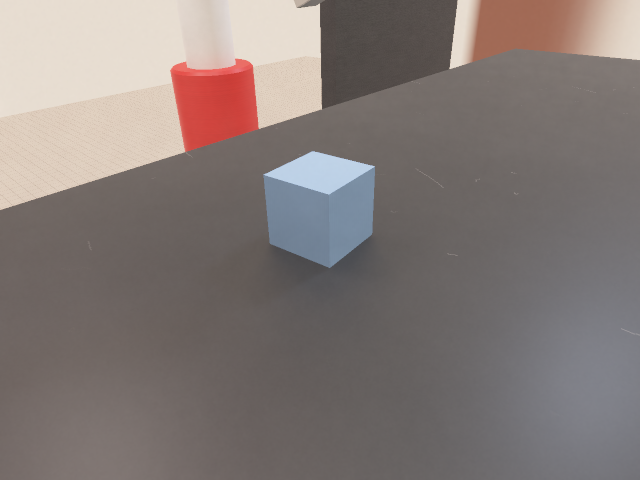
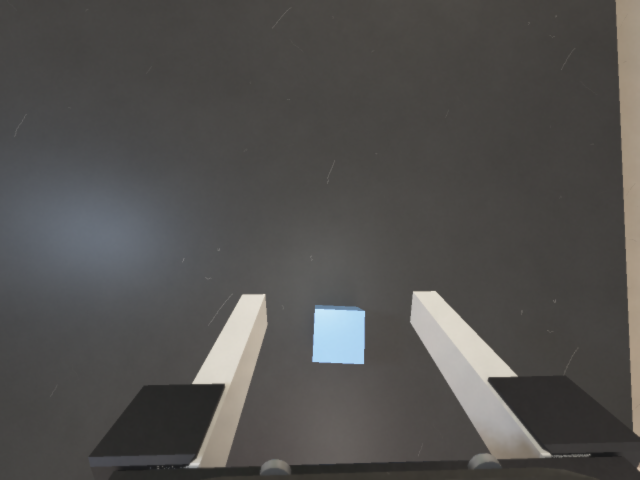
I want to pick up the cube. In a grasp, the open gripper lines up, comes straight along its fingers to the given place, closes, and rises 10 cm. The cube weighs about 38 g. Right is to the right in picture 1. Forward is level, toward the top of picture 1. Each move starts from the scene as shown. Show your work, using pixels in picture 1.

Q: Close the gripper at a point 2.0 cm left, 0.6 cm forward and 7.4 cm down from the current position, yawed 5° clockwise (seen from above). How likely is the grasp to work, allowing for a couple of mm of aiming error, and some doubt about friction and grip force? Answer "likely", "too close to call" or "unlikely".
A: Open fingertips: [279, 211] and [369, 161]
Their height above the table: 3.0 cm
Way in: clear.
The fingers overlap it by 0.9 cm from their tips.
Width at the pads: 3.4 cm
Once gripped, the pads press on it head-on.
Weight: about 38 g
Center of mass: [320, 206]
The pads can hold that.
Answer: likely

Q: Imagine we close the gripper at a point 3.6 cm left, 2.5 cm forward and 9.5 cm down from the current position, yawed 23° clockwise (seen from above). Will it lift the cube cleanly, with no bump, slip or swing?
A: Open fingertips: [237, 225] and [348, 190]
Their height above the table: 0.9 cm
Way in: clear.
The fingers overlap it by 2.1 cm from their tips.
They meet a corner or a slope.
That's too steep for friction to hold.
Answer: No
